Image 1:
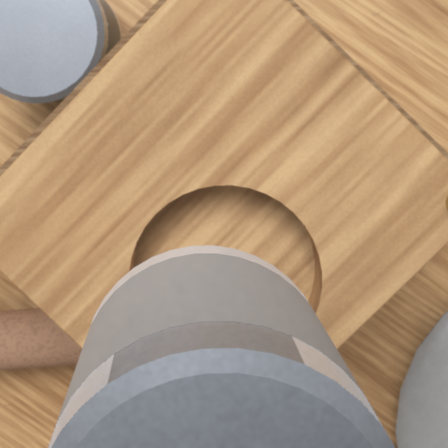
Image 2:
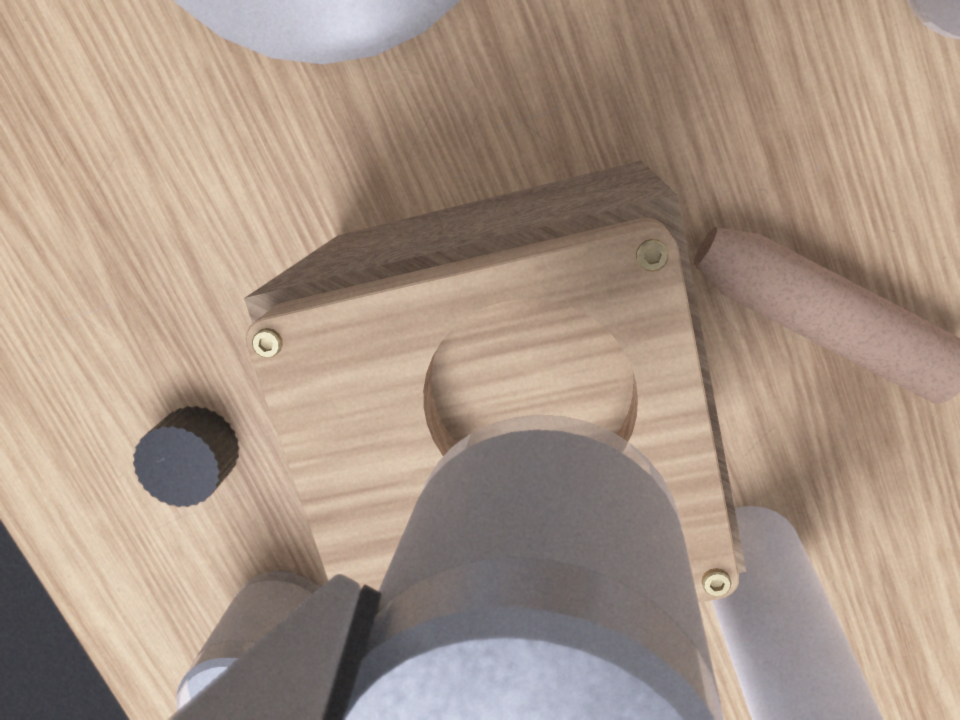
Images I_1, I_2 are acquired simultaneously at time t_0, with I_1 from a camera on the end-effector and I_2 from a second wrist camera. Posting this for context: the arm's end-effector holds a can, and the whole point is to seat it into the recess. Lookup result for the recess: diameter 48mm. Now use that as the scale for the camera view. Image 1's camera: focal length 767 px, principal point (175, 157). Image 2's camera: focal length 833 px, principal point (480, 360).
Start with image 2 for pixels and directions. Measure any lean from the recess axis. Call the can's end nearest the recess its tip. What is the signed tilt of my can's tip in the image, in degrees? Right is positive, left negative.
2°
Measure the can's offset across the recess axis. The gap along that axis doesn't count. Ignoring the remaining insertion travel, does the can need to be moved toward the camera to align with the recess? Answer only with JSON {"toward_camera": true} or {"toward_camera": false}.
{"toward_camera": true}
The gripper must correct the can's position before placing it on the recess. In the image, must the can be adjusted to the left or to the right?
To the left
